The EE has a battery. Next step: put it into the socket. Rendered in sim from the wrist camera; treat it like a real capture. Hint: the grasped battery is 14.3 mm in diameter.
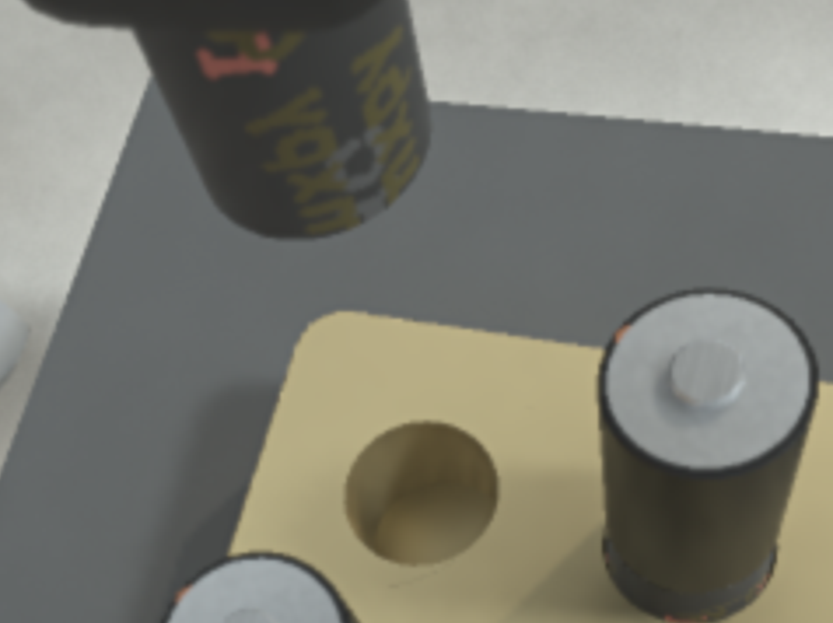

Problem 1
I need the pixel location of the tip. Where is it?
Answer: (315, 144)
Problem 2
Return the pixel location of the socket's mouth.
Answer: (420, 492)
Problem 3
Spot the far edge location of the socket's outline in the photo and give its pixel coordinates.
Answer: (395, 426)
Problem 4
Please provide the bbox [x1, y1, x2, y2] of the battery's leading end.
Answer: [203, 49, 432, 244]
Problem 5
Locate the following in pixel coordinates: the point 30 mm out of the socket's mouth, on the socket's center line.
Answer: (361, 349)
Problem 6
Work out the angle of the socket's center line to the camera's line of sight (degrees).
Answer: 23
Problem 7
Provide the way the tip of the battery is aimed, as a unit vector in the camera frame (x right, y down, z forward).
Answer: [0.25, 0.37, 0.90]
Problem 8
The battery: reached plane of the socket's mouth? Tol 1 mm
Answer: no
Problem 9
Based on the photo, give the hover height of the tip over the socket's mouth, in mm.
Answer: 53.2
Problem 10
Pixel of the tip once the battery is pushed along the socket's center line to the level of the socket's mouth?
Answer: (436, 474)
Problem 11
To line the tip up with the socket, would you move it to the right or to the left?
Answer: left
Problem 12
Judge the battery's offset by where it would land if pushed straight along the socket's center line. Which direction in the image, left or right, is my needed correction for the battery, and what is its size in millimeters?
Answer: Left, 2.1 mm
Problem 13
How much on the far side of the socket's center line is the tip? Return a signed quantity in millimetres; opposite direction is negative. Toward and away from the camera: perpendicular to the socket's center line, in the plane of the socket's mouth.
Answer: +1.2
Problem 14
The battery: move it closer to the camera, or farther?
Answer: Closer
